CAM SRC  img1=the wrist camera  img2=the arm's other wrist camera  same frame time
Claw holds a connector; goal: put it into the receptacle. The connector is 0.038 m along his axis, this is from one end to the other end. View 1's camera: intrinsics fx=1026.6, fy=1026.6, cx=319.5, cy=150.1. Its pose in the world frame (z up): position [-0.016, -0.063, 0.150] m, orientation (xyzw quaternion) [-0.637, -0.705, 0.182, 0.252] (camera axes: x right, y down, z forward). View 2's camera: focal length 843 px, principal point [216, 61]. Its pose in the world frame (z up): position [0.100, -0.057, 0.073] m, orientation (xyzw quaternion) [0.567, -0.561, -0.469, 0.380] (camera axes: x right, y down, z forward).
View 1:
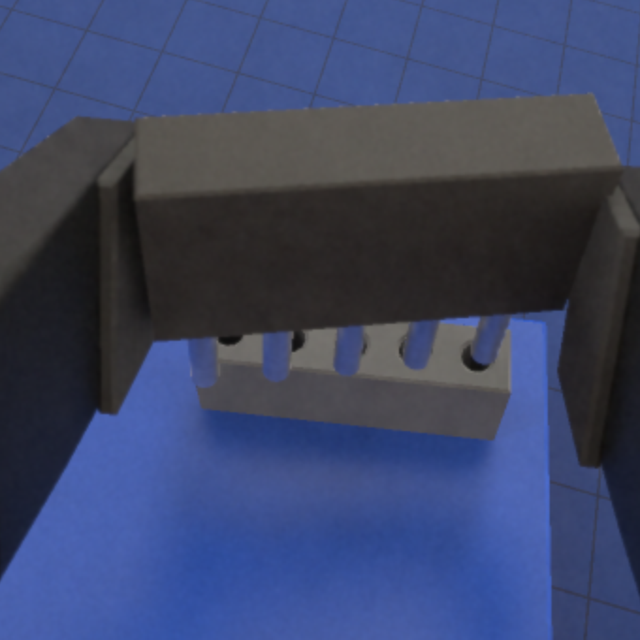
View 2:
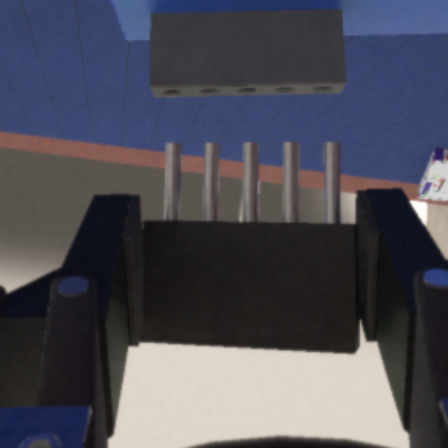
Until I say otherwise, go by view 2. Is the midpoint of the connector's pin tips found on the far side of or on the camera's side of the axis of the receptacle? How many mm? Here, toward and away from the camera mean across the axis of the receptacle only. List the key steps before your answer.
View 2: leading end at [251, 143], receptacle at [247, 90]
View 1: leading end at [346, 363], receptacle at [352, 343]
Let g be the gap along the axis, d the offset away from view 2's camera, and s the offset to the right in view 2
s ≈ 0.4 mm
In view 2 it looks 10.4 mm out along the axis: 0.97 g + 0.24 d = 10.4
In view 1 it looks -2.3 mm out along the axis: 0.44 g + 0.9 d + 0.01 s = -2.3
Solving: g = 12.9 mm, d = -8.9 mm
Final answer: 8.9 mm to the camera's side

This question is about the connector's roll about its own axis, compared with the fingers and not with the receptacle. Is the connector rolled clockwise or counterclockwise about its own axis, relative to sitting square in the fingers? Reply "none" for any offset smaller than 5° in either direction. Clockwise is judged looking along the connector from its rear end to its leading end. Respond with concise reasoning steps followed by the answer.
Across its leading end, its midline runs from [167, 143] to [339, 142]
Square in the fingers, that would run from [163, 141] to [339, 145]
So it's rolled about 13° counterclockwise
Final answer: counterclockwise

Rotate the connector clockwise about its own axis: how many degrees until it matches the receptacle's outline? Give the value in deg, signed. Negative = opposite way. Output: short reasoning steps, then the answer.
Across its leading end, its midline runs from [167, 143] to [339, 142]
Matched to the receptacle, that would run from [163, 141] to [339, 145]
So it's rolled about 13° counterclockwise
Final answer: +13

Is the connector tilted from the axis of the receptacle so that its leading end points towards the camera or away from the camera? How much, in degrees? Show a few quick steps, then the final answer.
If it were straight, the connector would be seen about 80° from end-on
It's seen about 84° from end-on
Its rear end leans 84 - 80 = 4° away from the camera, so its leading end points towards the camera
Final answer: 4° towards

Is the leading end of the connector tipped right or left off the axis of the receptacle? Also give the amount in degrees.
3° right

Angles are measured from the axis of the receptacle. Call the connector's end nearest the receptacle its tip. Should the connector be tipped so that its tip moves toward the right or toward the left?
Its tip should move toward the left.
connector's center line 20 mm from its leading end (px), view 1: [360, 263]
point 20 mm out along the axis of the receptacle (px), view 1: [356, 264]
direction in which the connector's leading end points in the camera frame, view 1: [-0.05, 0.65, 0.76]
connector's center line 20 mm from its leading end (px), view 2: [249, 246]
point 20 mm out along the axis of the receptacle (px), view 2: [250, 184]
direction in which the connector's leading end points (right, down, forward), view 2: [0.02, -0.98, 0.20]
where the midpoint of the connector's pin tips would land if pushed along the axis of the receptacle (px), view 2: [249, 80]
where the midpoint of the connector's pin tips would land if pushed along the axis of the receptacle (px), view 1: [344, 408]
